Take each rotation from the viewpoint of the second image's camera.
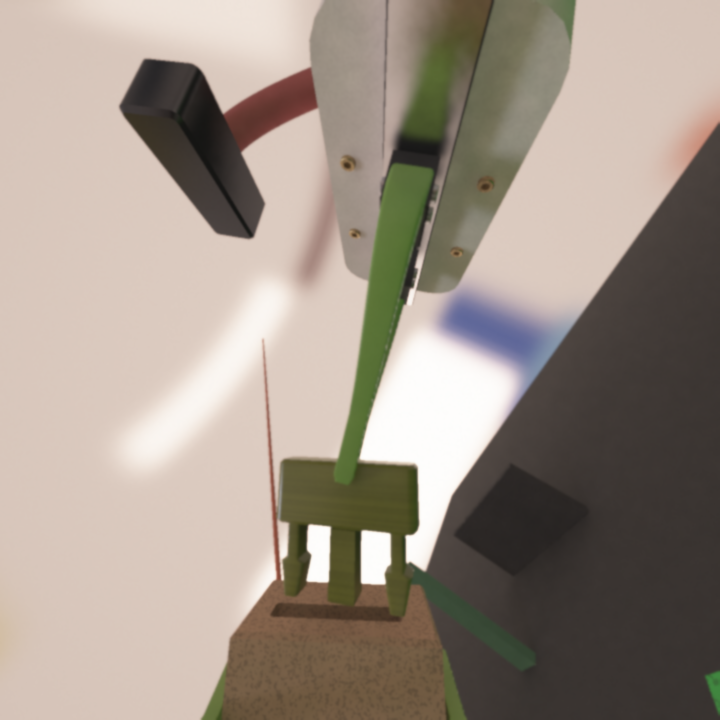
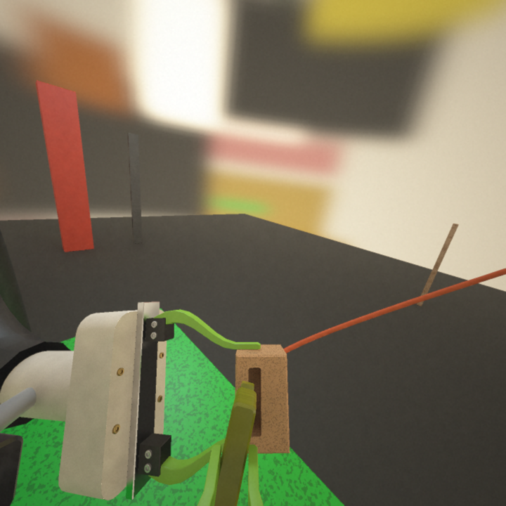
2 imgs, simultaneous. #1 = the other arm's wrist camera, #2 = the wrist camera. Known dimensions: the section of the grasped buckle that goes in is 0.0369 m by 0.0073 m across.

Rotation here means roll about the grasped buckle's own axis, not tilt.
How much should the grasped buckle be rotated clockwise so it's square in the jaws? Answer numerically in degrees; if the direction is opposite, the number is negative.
-13.1
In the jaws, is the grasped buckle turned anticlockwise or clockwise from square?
Clockwise
